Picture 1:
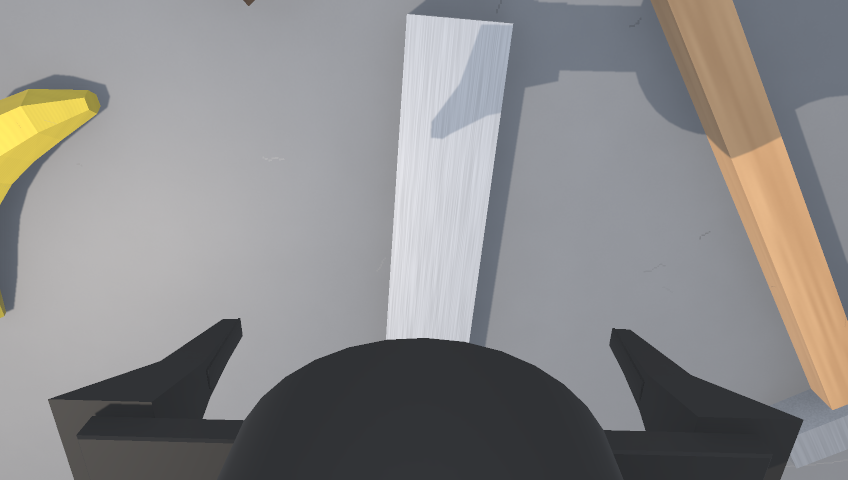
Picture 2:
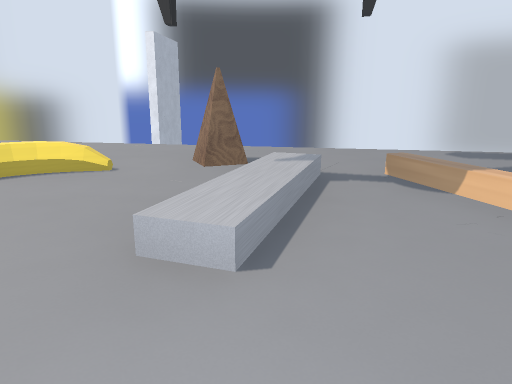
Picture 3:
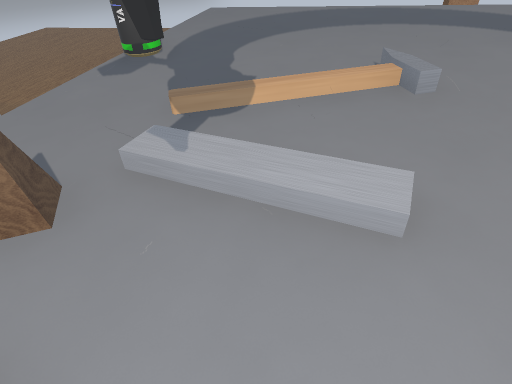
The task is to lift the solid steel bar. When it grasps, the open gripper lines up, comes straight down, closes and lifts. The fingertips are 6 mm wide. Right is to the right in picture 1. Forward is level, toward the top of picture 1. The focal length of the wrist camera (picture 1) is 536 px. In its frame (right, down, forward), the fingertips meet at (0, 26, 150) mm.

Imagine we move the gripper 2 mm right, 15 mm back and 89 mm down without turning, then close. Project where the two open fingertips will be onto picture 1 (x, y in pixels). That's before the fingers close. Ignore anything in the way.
(317, 245) and (549, 251)

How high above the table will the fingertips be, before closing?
7 mm

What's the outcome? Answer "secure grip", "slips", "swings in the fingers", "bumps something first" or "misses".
secure grip
